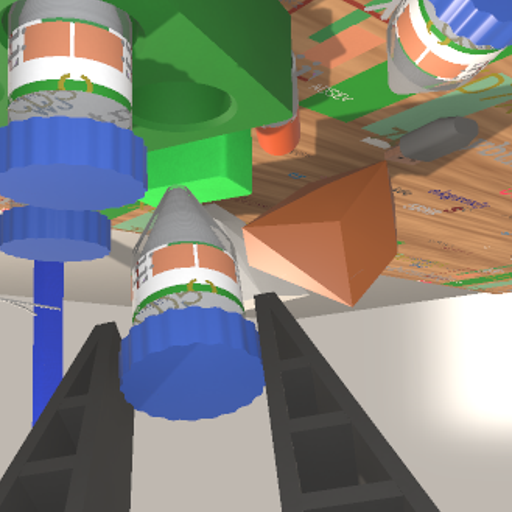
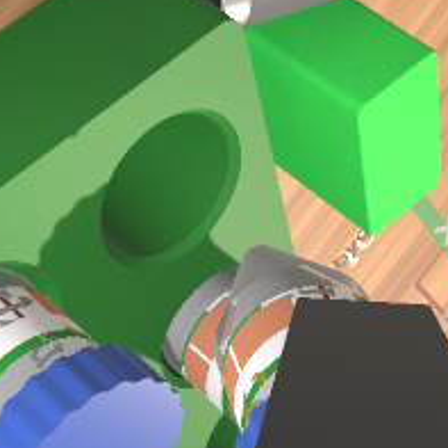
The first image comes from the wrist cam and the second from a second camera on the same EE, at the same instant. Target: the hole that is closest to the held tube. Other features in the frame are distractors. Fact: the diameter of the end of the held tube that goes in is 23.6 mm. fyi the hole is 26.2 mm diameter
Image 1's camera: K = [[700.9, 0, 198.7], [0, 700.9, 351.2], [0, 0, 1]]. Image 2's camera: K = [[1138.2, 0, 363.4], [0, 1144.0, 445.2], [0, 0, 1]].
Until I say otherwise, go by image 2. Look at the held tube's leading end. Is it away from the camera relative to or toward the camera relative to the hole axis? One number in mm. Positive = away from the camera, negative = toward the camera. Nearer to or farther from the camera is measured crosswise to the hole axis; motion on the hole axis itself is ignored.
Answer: 0.3

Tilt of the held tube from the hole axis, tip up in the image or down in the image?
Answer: up

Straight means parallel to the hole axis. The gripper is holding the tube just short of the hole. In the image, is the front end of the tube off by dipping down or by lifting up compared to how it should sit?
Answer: up

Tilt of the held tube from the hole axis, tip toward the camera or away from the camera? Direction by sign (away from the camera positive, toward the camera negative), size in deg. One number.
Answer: 27

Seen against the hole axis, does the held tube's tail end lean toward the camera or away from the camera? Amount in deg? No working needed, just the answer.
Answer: toward, 27 degrees
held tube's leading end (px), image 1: (177,193)
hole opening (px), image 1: (177,108)
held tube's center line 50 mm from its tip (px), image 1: (193,367)
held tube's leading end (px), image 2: (260,261)
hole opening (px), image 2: (173,192)
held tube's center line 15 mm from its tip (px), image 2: (284,314)
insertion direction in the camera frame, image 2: [-0.70, -0.60, 0.39]
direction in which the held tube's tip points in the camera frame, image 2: [-0.31, -0.62, 0.72]
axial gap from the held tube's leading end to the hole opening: 20.8 mm
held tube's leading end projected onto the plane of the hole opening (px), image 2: (174,192)
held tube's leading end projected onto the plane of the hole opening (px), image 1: (177,109)

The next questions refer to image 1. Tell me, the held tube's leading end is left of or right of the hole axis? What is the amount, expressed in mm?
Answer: left, 0.1 mm
